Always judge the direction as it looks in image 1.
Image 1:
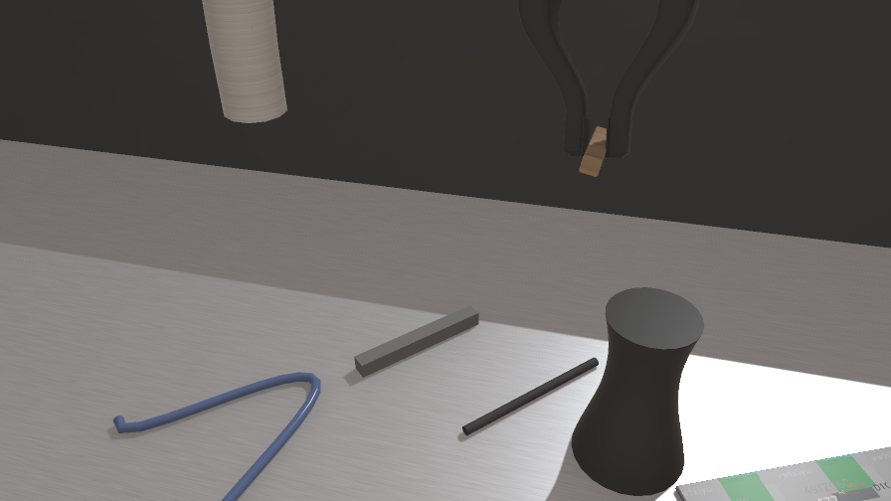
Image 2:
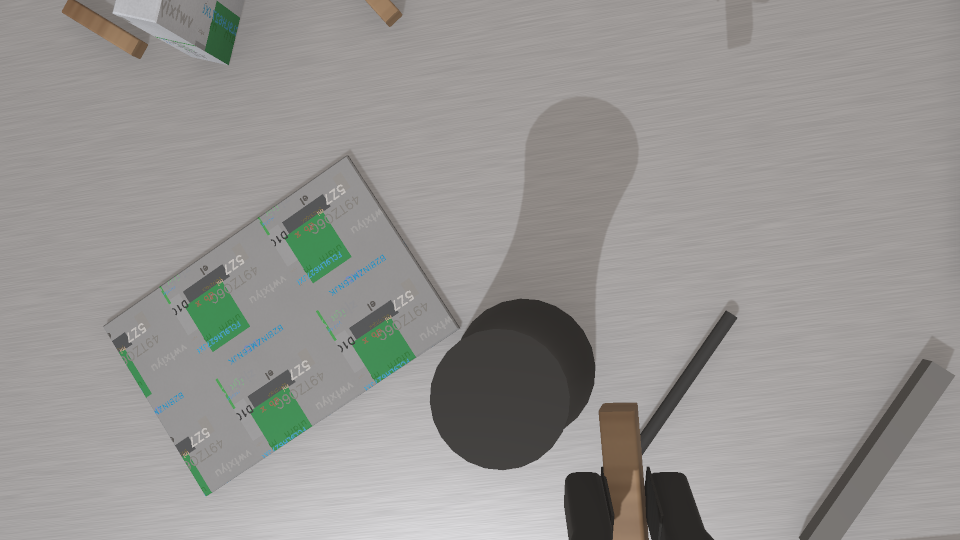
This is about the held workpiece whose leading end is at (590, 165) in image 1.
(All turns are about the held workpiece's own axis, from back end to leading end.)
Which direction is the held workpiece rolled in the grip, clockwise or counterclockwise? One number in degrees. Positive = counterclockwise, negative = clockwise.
-17

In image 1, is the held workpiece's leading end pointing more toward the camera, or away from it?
toward

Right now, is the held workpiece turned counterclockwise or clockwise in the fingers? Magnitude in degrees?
17° clockwise
